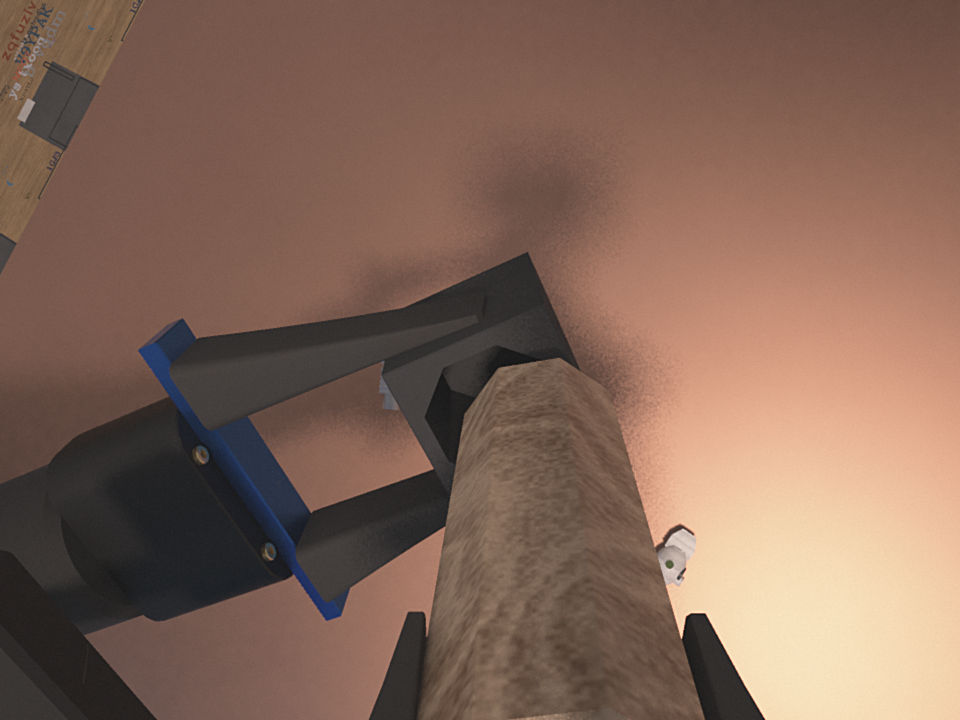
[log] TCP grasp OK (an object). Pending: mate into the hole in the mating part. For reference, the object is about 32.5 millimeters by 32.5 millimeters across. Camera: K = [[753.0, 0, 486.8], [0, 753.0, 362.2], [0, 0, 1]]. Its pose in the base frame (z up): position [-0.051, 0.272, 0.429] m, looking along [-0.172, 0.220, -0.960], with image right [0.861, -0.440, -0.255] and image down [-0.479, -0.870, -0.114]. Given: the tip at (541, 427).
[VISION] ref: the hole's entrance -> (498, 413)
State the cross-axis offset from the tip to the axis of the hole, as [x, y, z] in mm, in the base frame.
[-9.2, 1.9, 1.2]

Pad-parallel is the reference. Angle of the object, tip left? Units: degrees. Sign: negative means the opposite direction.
-2

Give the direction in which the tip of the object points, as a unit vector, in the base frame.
[0.04, 0.49, -0.87]

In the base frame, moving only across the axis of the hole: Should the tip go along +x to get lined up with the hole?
No

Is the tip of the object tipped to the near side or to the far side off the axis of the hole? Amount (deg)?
Far side, 3°

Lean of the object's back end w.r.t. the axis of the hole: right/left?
Left

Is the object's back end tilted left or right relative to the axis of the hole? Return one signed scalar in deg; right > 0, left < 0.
-4

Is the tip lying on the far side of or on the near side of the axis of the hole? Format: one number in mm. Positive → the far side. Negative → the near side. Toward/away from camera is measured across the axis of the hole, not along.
-1

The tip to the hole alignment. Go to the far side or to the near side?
Far side
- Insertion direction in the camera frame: [-0.03, -0.39, 0.92]
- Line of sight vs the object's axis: 25°
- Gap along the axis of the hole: 13 mm
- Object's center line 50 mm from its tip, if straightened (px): (571, 569)
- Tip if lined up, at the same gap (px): (501, 438)
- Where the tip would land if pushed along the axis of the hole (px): (536, 403)
